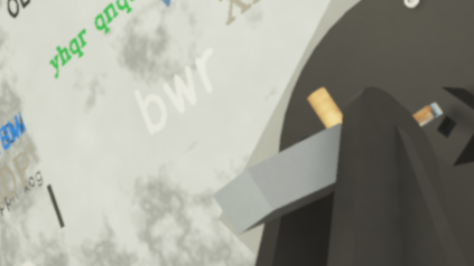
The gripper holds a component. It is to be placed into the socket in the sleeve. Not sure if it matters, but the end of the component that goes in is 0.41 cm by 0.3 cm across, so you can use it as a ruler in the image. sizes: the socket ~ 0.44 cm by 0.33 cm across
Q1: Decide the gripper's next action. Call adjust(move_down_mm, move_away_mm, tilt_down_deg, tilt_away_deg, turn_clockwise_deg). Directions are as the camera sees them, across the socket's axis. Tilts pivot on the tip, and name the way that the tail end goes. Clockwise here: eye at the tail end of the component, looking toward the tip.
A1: adjust(3.6, -0.8, -7, 9, -23)
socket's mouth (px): (446, 126)
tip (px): (432, 112)
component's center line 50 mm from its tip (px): (358, 147)
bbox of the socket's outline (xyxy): [436, 115, 456, 137]
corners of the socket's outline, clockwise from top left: (445, 115), (456, 122), (447, 137), (436, 130)
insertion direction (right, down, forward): [0.53, -0.06, 0.84]
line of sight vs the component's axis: 16 deg
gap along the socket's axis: 6.5 mm
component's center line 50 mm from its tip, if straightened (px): (315, 115)
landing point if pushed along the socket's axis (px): (442, 112)
